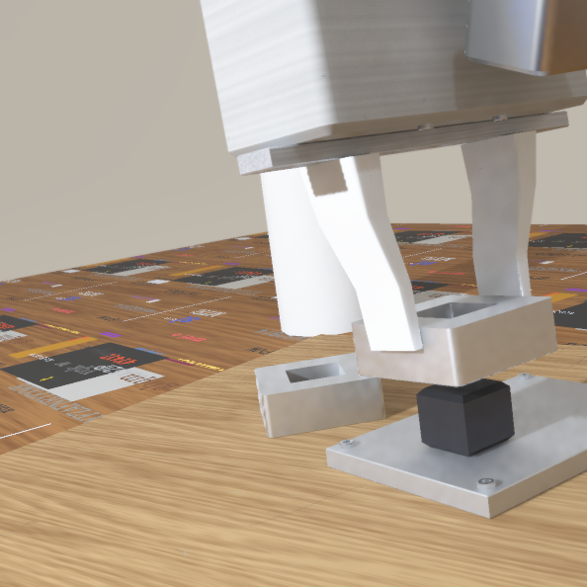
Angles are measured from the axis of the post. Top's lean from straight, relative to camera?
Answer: 2° away from the camera.
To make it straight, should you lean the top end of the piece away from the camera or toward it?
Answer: toward
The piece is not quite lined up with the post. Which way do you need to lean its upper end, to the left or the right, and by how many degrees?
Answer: To the right, 2°
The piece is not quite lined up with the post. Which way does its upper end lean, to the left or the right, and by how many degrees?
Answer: To the left, 2°
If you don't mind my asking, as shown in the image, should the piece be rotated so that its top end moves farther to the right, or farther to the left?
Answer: Its top end should move 2° farther to the right.
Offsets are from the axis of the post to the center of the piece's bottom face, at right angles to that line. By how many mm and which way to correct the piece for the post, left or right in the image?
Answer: 0.8 mm right
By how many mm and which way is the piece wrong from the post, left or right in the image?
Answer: 0.8 mm left
